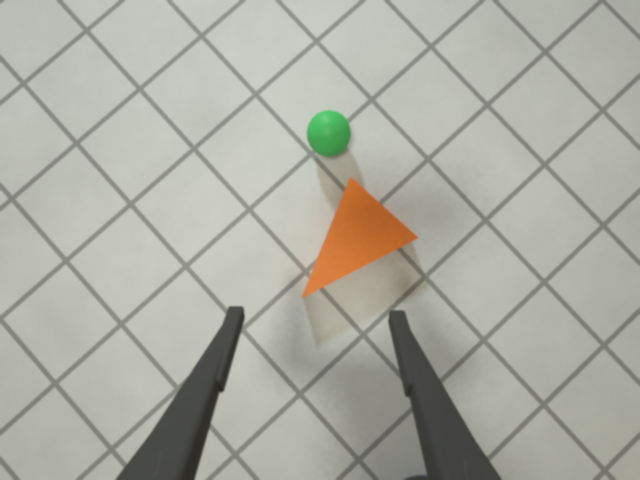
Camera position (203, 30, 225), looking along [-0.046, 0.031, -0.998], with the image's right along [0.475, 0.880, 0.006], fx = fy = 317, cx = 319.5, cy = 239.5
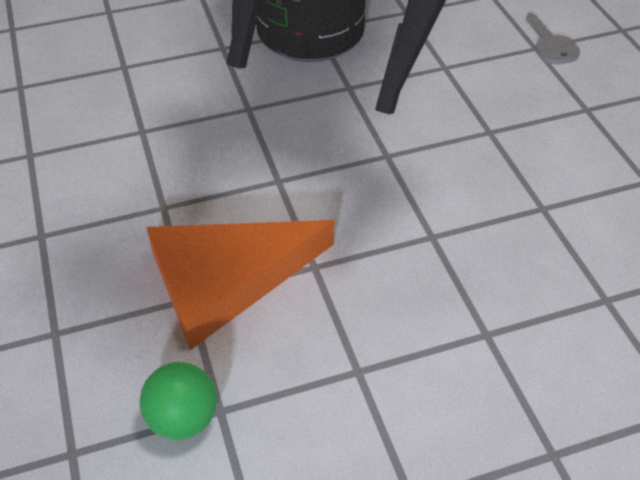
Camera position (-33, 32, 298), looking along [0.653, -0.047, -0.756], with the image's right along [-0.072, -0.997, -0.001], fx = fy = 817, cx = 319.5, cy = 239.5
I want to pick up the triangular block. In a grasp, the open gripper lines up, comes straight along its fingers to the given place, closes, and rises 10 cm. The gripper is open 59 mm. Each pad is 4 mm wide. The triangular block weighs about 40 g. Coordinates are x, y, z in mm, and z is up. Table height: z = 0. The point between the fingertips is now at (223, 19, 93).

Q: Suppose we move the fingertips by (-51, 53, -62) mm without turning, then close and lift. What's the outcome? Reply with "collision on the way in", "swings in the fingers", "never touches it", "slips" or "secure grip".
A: never touches it

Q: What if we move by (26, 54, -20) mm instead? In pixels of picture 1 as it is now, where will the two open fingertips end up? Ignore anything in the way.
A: (381, 297) and (505, 301)

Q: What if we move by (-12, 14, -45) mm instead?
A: (275, 266) and (381, 269)

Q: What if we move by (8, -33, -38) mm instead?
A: (213, 342) and (325, 345)

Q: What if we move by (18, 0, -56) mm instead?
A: (280, 322) and (381, 324)
